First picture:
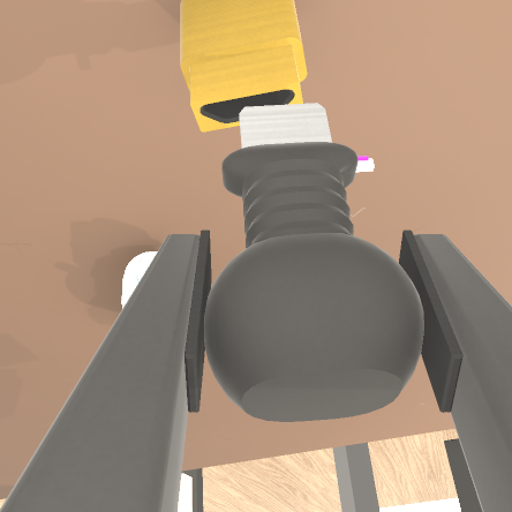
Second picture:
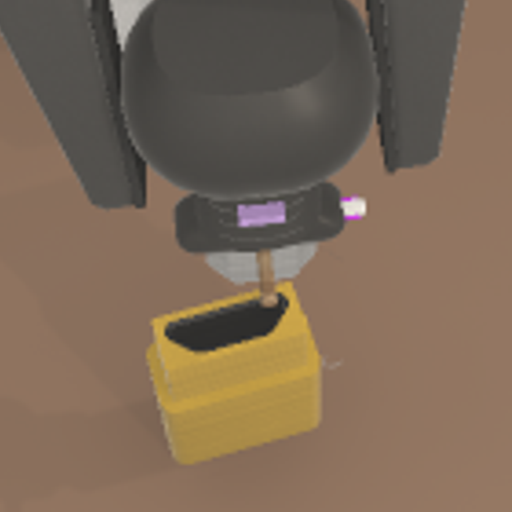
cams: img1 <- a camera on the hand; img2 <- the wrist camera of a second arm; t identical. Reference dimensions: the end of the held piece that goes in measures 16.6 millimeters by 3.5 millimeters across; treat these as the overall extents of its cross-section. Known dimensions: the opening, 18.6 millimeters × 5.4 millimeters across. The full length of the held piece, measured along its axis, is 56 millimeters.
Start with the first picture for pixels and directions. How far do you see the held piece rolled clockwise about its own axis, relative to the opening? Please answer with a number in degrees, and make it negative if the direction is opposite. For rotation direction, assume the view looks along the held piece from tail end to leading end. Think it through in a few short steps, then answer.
Across its leading end, its midline runs from (245, 112) to (316, 108)
Matched to the opening, that would run from (245, 117) to (316, 103)
So it's rolled about 10° clockwise
Final answer: 10
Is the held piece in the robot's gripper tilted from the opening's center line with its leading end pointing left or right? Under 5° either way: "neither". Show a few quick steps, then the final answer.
Leading end at (281, 110)
50 mm back along its center line: (315, 356)
If it were straight, that would be at (316, 359)
The difference has a component of 0.3 px left
At about 6.99 px/mm, that's 0.3 / 6.99 = 0.0 mm
Its tail end leans asin(0.0 / 50) = 0° that way
Final answer: neither
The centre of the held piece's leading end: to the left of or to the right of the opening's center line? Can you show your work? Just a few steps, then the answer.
Leading end at (281, 110), opening at (248, 108)
Gap along the axis ≈ 6.2 mm
Pushed straight in, it lands at (277, 88)
Its miss has a component of 31.6 px right
Scale that way ≈ 4.89 px/mm
Offset = 31.6 / 4.89 = 6.5 mm
Final answer: right
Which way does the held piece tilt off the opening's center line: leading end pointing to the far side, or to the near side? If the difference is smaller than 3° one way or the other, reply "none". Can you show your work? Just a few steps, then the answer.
Leading end at (281, 110)
50 mm back along its center line: (315, 356)
If it were straight, that would be at (316, 359)
The difference has a component of 3.0 px to the near side
At about 2.64 px/mm, that's 3.0 / 2.64 = 1.1 mm
Its tail end leans asin(1.1 / 50) = 1° that way, so its leading end points to the far side
Final answer: none
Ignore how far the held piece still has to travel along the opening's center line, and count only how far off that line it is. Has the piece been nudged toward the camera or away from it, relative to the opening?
Toward it
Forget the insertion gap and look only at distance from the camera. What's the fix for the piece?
Move it away from the camera.
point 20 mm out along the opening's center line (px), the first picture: (255, 184)
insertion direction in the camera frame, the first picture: [-0.07, -0.78, 0.63]
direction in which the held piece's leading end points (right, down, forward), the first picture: [-0.07, -0.76, 0.65]
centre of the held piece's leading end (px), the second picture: (263, 271)
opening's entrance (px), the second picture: (229, 325)
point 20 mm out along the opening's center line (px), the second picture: (221, 261)
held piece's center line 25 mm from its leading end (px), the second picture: (256, 178)
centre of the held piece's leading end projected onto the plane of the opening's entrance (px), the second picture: (264, 291)
